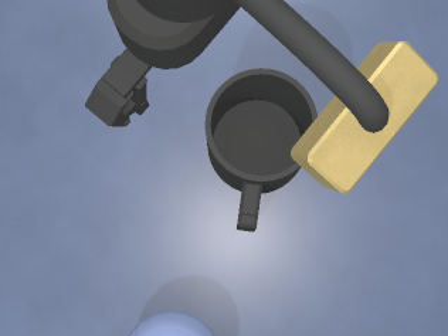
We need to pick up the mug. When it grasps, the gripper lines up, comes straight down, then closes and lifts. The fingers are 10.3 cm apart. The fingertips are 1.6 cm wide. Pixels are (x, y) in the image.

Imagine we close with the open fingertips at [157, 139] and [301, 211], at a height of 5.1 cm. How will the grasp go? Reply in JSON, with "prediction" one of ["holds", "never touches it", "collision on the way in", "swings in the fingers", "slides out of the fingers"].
{"prediction": "holds"}
